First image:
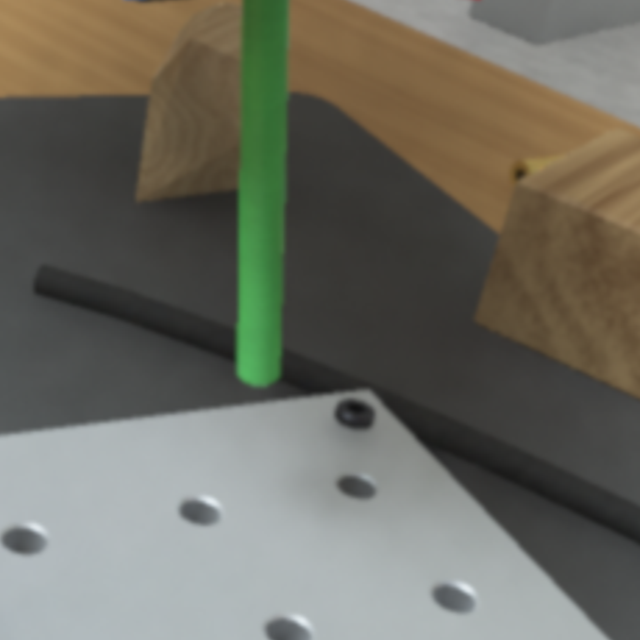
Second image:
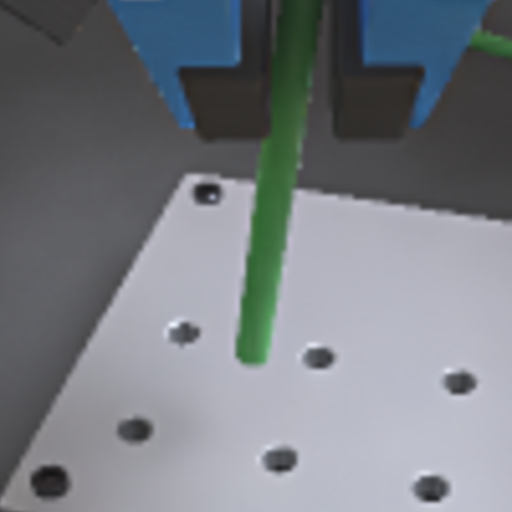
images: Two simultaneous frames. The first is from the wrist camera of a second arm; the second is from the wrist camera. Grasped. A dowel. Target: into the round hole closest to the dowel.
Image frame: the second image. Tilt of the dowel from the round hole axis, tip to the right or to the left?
left
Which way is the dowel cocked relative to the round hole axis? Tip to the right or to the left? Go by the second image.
left
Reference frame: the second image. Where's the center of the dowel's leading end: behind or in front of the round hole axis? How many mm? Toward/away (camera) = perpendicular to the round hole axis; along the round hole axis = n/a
2 mm behind
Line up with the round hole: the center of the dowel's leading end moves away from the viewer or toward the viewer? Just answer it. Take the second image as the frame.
toward
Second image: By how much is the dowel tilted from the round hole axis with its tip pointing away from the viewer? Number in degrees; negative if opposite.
7
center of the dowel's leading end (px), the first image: (258, 376)
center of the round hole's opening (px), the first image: (200, 510)
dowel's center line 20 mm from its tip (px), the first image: (262, 196)
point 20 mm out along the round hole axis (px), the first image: (232, 352)
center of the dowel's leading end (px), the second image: (251, 355)
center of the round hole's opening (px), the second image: (279, 458)
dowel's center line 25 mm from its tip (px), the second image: (272, 208)
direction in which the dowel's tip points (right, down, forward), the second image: [-0.12, 0.70, 0.71]
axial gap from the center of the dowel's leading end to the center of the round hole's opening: 17 mm
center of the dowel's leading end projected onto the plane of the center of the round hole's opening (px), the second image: (256, 450)
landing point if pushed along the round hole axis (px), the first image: (229, 509)
